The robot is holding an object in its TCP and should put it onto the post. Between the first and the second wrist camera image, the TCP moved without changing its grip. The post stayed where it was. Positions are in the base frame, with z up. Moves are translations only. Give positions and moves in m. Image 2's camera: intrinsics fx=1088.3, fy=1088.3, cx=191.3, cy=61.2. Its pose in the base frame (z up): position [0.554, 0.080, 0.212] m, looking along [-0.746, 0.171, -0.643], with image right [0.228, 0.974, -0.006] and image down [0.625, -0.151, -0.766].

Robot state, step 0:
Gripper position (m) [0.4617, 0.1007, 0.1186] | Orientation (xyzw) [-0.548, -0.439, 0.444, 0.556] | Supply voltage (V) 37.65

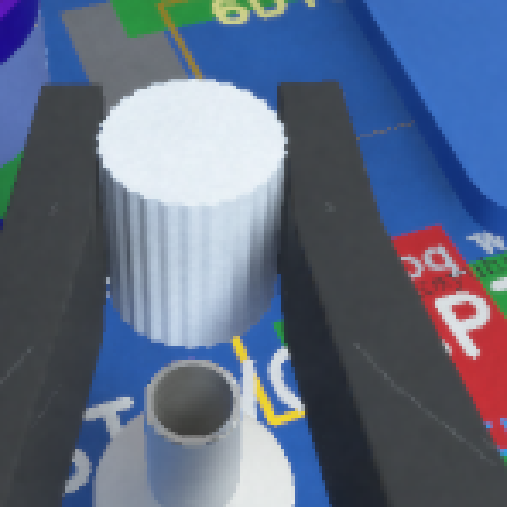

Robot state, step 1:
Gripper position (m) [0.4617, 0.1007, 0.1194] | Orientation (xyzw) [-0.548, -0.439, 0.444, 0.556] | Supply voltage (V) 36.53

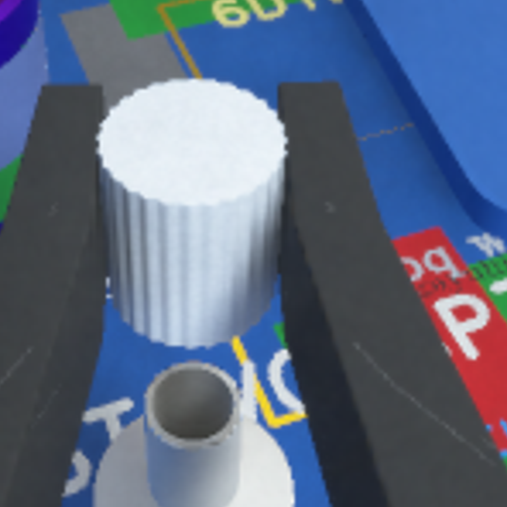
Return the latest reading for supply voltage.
36.53 V

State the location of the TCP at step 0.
[0.4617, 0.1007, 0.1186]

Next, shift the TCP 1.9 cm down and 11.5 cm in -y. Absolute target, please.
[0.4617, -0.0143, 0.1004]
